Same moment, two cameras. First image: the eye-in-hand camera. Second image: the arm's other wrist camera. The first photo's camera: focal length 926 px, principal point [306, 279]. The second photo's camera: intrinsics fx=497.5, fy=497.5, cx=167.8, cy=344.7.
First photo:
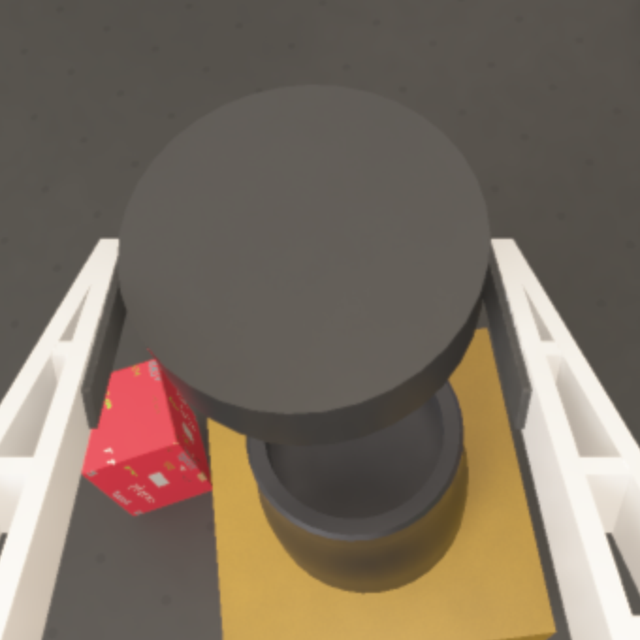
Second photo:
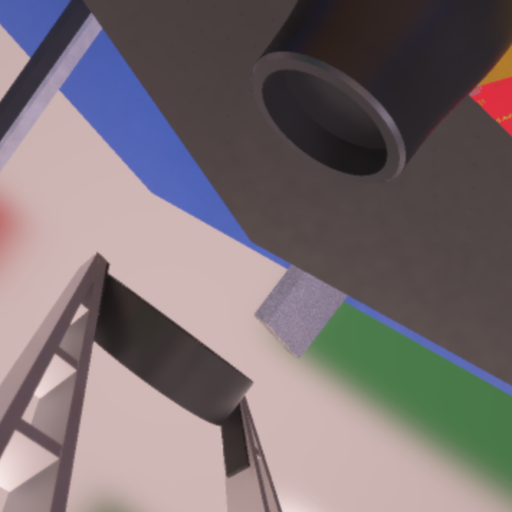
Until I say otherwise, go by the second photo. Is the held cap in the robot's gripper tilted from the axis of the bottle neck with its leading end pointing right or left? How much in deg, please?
0.0 degrees
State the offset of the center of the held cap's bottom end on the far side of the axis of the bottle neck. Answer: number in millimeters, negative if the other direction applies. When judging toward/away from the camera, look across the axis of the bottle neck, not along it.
4.6
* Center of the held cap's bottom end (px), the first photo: [310, 281]
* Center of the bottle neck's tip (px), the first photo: [353, 428]
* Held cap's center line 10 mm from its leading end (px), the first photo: [304, 254]
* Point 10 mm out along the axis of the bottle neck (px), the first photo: [350, 415]
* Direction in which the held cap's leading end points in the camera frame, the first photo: [0.11, 0.45, 0.89]
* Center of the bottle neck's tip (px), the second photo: [321, 127]
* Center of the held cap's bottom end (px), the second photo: [177, 325]
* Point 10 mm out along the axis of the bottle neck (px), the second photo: [301, 154]
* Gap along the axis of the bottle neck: 73.7 mm
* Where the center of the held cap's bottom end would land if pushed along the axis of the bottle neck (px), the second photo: [319, 134]
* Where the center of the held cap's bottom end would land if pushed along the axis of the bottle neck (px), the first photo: [341, 413]
